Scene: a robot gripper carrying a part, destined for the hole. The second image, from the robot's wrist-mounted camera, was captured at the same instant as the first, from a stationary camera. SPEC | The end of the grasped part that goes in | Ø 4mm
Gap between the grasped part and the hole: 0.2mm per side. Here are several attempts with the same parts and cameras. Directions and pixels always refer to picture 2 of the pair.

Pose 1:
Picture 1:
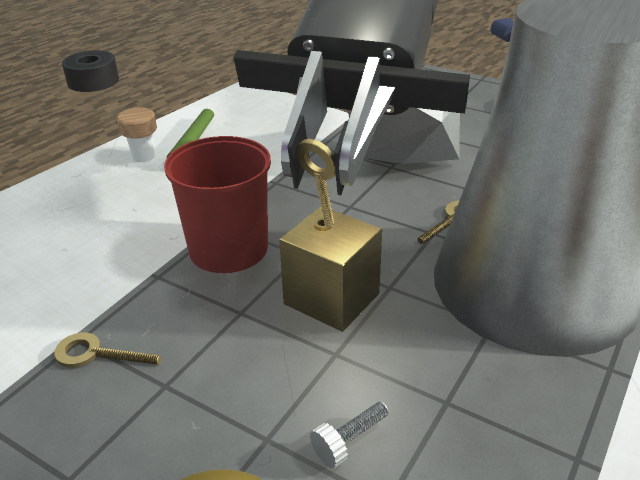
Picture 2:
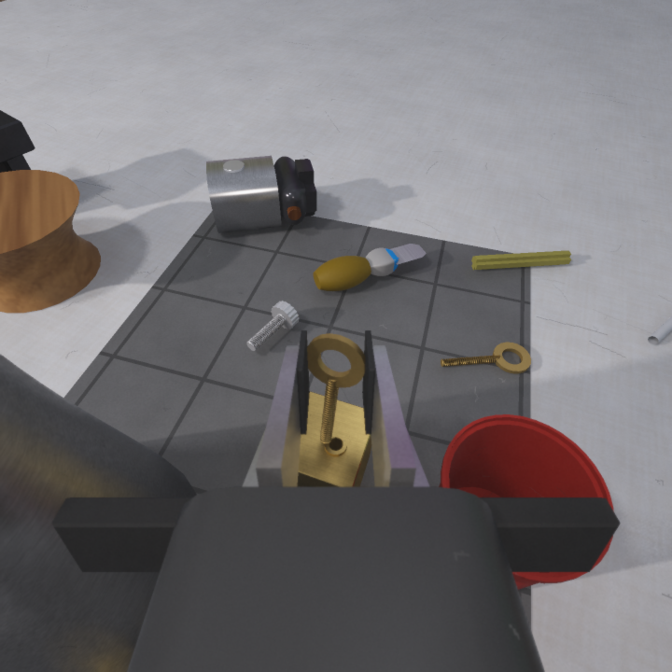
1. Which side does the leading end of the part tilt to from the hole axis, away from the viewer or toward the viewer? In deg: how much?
toward, 12°
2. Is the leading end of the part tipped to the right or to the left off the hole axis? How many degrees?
left, 4°
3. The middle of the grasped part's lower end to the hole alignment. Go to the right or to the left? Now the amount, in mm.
right, 3.4 mm
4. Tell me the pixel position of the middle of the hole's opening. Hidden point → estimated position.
(335, 443)
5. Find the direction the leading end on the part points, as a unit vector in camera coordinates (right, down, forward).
[-0.09, 0.78, 0.62]

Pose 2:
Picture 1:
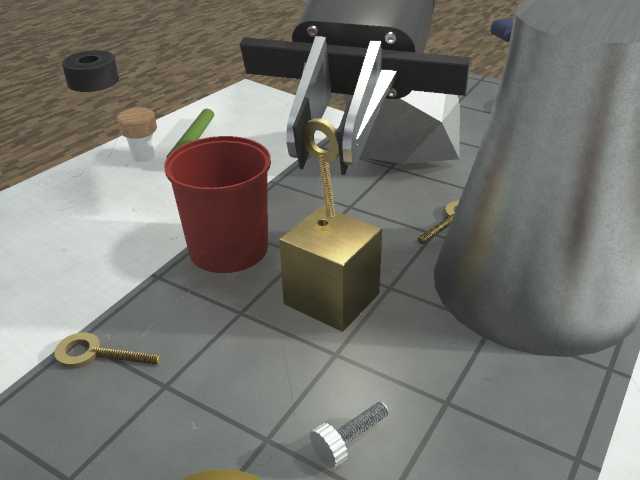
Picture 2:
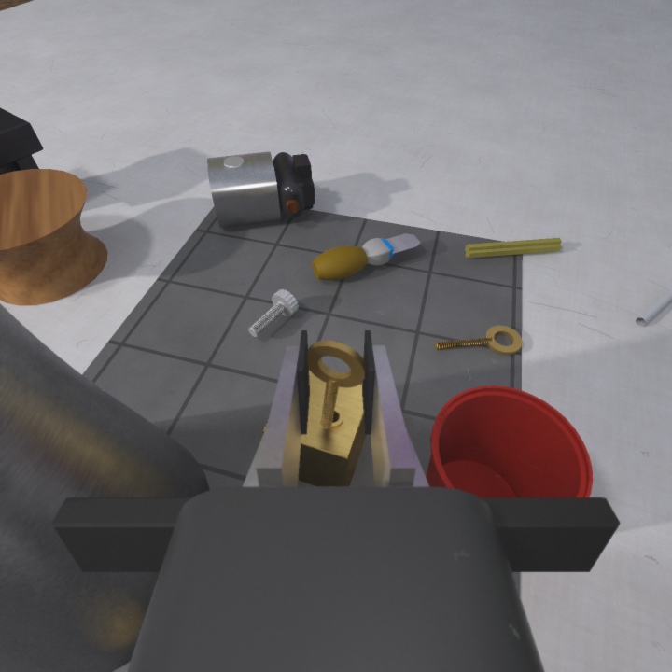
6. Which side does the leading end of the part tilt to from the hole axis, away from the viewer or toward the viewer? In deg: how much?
0°
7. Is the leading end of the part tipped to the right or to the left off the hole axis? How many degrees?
left, 6°
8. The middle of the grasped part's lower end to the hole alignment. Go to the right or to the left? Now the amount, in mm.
right, 2.4 mm
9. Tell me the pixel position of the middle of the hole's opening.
(332, 416)
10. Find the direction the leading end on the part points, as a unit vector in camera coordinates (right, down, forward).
[-0.10, 0.63, 0.77]

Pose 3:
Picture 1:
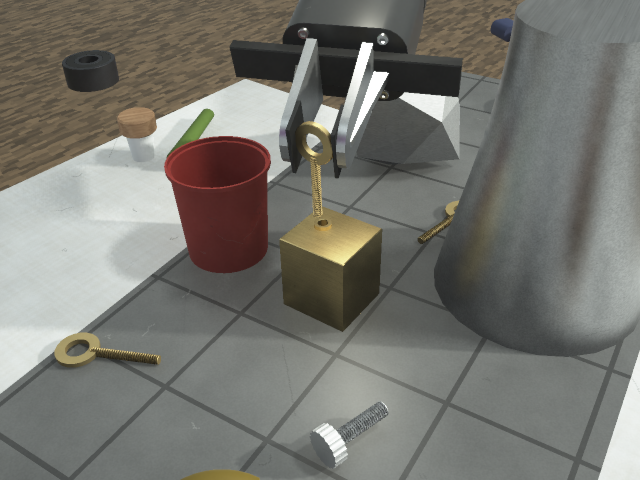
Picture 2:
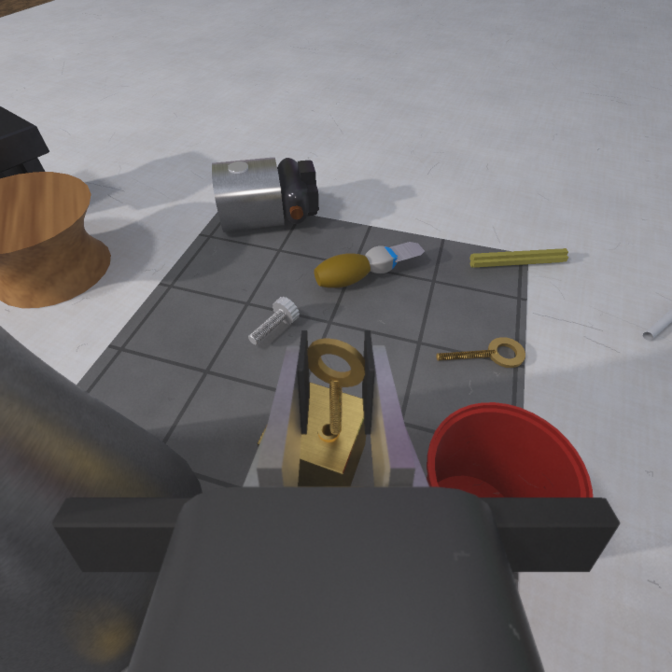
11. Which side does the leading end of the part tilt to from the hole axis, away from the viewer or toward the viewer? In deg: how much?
toward, 4°
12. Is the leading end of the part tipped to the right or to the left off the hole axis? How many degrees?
0°
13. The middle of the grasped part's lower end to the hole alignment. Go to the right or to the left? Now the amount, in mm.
left, 2.4 mm
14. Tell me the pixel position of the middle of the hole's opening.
(328, 429)
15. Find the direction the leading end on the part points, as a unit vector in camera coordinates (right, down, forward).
[0.00, 0.69, 0.72]

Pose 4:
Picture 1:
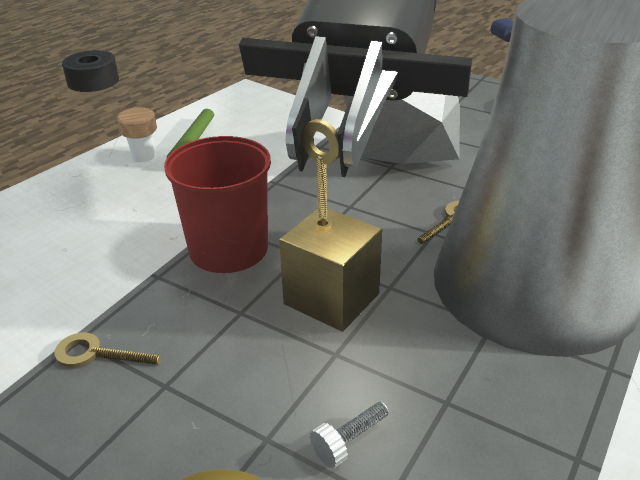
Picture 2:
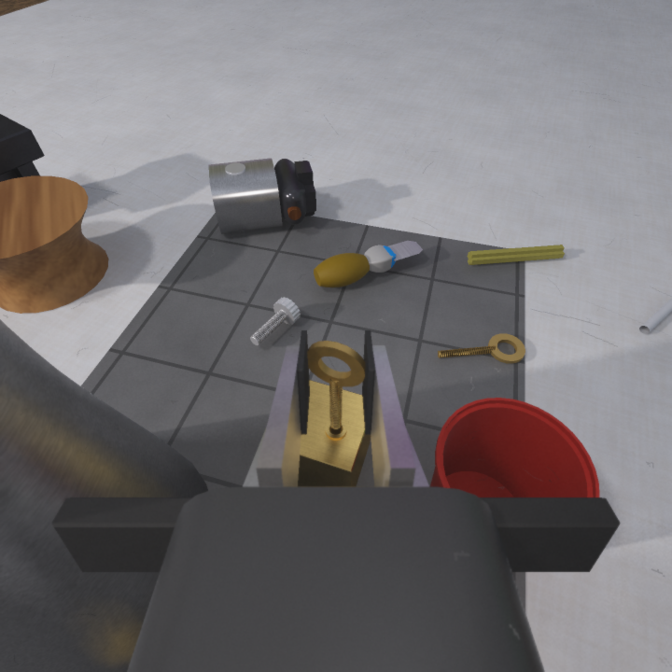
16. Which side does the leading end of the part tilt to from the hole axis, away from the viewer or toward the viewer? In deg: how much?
0°
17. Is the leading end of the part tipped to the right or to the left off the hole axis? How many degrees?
0°
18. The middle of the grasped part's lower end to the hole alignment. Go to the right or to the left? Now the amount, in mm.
0.0 mm
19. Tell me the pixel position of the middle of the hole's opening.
(335, 428)
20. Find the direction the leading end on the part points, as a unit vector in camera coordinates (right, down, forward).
[0.00, 0.64, 0.77]

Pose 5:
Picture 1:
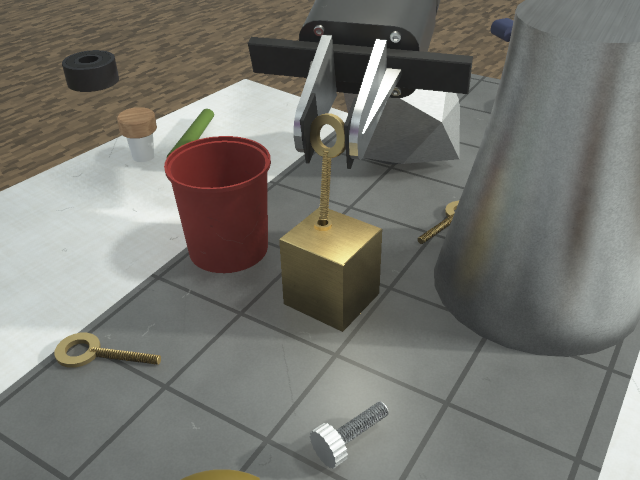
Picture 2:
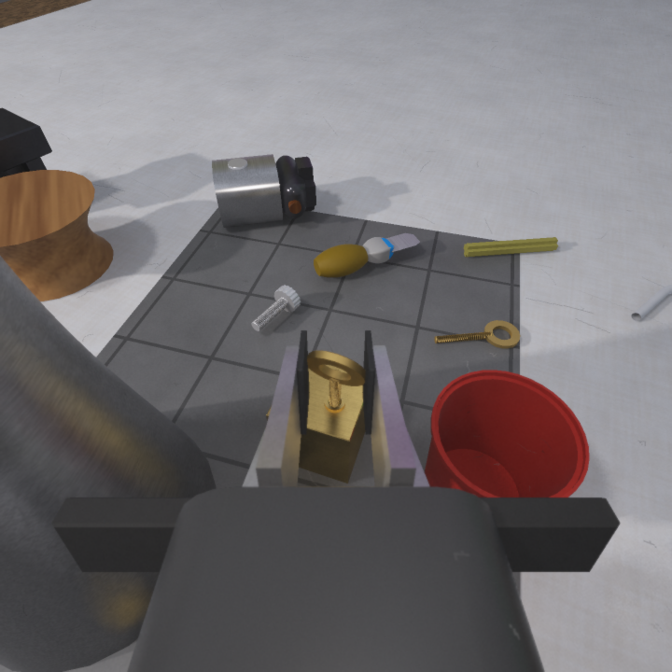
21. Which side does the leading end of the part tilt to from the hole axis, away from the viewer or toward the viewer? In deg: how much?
away, 17°
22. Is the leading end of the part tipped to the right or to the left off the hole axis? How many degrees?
left, 1°
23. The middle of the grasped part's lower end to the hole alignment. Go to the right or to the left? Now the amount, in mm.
right, 0.1 mm
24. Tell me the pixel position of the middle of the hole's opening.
(334, 401)
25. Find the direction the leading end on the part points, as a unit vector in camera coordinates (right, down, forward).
[-0.02, 0.41, 0.91]

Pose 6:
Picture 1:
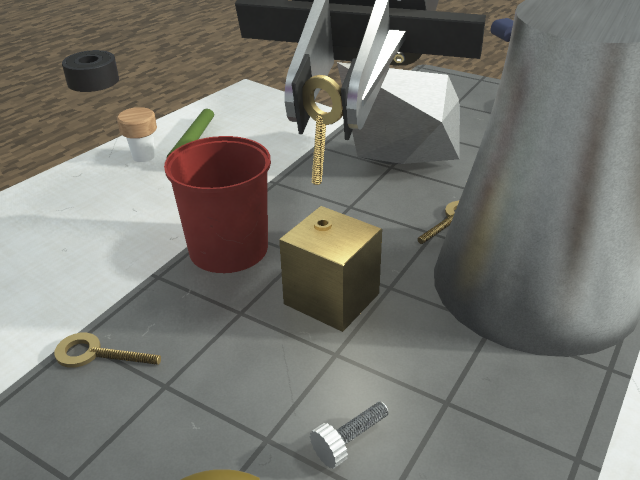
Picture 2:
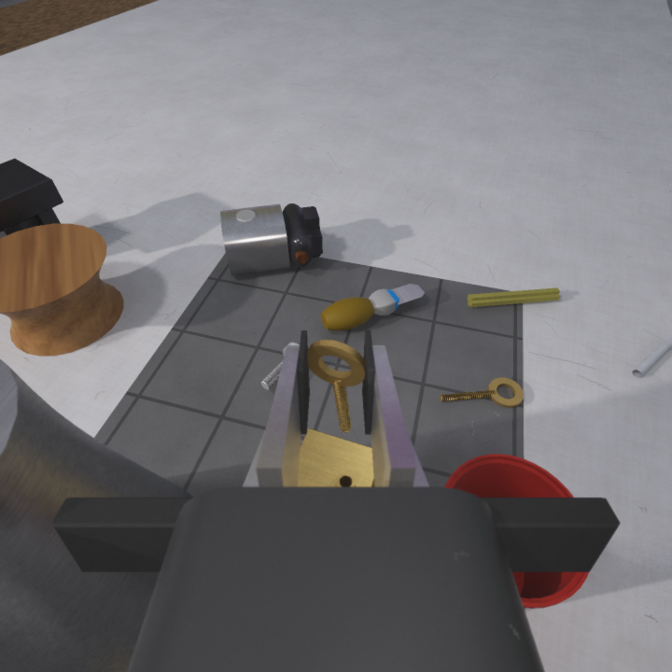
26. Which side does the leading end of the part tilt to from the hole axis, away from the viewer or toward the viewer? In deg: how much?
toward, 1°
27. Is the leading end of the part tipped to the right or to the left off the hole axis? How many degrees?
right, 5°
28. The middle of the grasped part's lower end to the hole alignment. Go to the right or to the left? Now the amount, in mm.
right, 0.8 mm
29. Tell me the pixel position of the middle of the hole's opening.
(345, 481)
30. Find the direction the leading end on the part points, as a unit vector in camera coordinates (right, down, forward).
[0.09, 0.67, 0.74]
